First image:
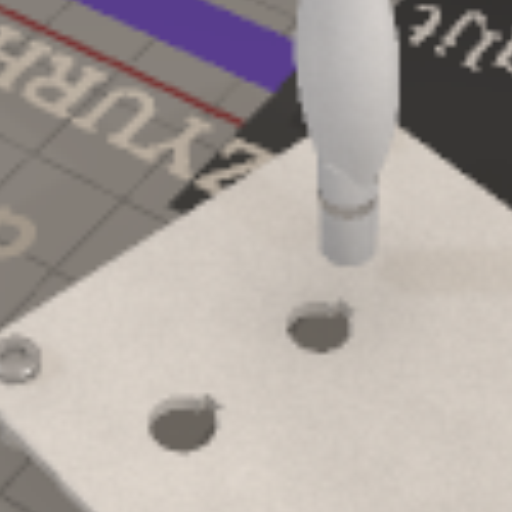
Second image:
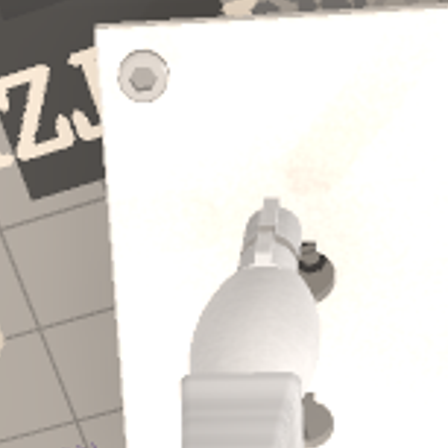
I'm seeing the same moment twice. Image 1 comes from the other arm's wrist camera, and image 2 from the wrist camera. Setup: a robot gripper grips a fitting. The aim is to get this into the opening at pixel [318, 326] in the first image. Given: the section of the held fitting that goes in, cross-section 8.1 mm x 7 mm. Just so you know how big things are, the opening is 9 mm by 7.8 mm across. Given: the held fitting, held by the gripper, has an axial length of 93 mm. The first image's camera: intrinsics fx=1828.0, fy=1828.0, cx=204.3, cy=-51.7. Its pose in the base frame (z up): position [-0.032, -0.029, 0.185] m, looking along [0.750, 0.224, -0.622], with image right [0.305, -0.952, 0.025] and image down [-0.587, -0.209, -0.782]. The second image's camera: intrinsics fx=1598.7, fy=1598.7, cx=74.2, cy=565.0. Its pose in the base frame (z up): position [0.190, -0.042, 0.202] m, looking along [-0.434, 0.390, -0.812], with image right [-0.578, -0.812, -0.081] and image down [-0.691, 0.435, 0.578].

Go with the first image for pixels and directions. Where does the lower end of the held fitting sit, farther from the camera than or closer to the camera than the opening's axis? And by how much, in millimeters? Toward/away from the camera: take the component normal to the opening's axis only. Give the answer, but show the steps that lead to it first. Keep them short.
The first image: leading end at (348, 247), opening at (318, 326)
The second image: leading end at (273, 231), opening at (304, 278)
Let g be the gap along the axis, d the offset away from the first image's camera, and s the offset to the right in the first image
s ≈ 2.6 mm
In the first image it looks 9.8 mm out along the axis: 0.64 g + 0.76 d - 0.01 s = 9.8
In the second image it looks -6.0 mm out along the axis: 0.43 g - 0.73 d - 0.54 s = -6.0
Solving: g = 4.6 mm, d = 9.0 mm
So: farther, 9.0 mm

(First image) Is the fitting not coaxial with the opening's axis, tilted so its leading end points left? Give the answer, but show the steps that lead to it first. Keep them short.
Leading end at (348, 247)
30 mm back along its center line: (347, 56)
If it were straight, that would be at (368, 65)
The difference has a component of 21.9 px left
At about 8.93 px/mm, that's 21.9 / 8.93 = 2.5 mm
Its tail end leans asin(2.5 / 30) = 5° that way, so its leading end points right
So: no

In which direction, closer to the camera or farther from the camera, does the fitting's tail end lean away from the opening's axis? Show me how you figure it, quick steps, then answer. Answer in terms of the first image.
Leading end at (348, 247)
30 mm back along its center line: (347, 56)
If it were straight, that would be at (368, 65)
The difference has a component of 7.6 px farther from the camera
At about 5.92 px/mm, that's 7.6 / 5.92 = 1.3 mm
Its tail end leans asin(1.3 / 30) = 2° that way, so its leading end points closer to the camera
So: farther
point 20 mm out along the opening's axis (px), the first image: (329, 211)
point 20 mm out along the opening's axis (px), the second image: (311, 351)
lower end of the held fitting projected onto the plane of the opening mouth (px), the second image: (273, 216)
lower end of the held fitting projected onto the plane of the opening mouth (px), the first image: (345, 272)

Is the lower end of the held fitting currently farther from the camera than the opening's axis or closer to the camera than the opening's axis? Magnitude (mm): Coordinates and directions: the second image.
closer, 8.7 mm

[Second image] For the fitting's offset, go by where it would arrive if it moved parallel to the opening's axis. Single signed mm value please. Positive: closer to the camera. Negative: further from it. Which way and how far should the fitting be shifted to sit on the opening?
-8.7

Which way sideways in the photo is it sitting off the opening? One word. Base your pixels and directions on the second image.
left

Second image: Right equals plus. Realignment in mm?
3.4 mm
